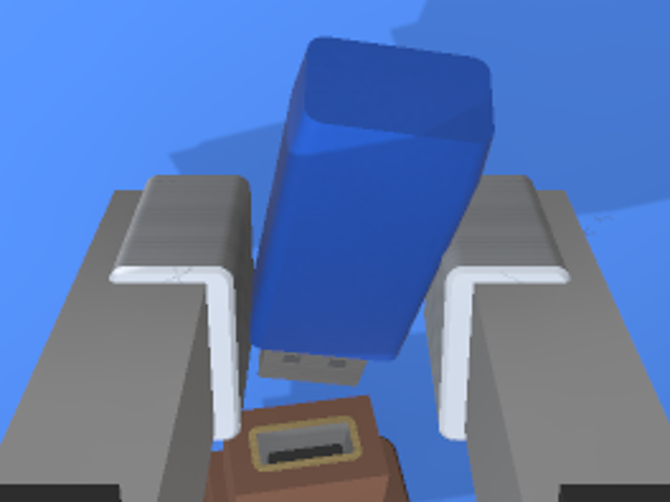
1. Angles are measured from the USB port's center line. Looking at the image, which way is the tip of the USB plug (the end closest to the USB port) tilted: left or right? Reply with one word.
left
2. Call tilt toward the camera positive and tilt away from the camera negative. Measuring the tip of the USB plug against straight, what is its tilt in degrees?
-7.4°
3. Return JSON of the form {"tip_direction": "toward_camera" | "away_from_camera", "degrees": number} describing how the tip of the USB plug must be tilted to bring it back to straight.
{"tip_direction": "toward_camera", "degrees": 7.4}
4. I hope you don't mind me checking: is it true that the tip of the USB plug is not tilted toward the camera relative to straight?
Yes
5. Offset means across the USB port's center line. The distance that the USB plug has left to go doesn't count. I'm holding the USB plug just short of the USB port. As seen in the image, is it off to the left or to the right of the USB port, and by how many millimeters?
To the left, 0.7 mm
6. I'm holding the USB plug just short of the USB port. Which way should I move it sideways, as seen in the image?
Right.
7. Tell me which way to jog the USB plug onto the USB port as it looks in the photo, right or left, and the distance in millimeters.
Right, 0.7 millimeters
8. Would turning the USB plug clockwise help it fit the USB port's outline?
No.
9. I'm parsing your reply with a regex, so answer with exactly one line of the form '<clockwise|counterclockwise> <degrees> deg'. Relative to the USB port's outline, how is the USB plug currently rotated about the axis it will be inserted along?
clockwise 11.6 deg
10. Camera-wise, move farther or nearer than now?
Nearer
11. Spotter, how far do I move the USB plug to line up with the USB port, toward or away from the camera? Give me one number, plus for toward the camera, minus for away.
+1.6 mm
